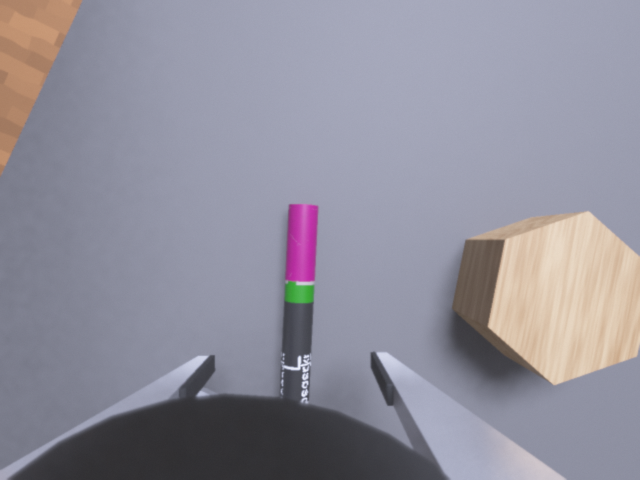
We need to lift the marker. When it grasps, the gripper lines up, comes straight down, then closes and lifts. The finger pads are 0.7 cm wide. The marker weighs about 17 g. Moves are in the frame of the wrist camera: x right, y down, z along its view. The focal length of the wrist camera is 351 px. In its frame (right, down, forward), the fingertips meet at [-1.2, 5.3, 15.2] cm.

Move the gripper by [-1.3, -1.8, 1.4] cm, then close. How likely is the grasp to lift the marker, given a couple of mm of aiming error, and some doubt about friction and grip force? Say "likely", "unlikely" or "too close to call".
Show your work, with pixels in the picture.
Open fingertips: [196, 315] and [339, 312]
Their height above the table: 3.1 cm
Way in: clear.
Between the pads: nothing. They close 1.5 cm short of it.
Answer: unlikely

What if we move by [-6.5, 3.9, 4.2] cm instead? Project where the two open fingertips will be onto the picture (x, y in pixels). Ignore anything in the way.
[119, 407] and [241, 405]

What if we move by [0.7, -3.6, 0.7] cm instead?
[236, 278] and [384, 275]
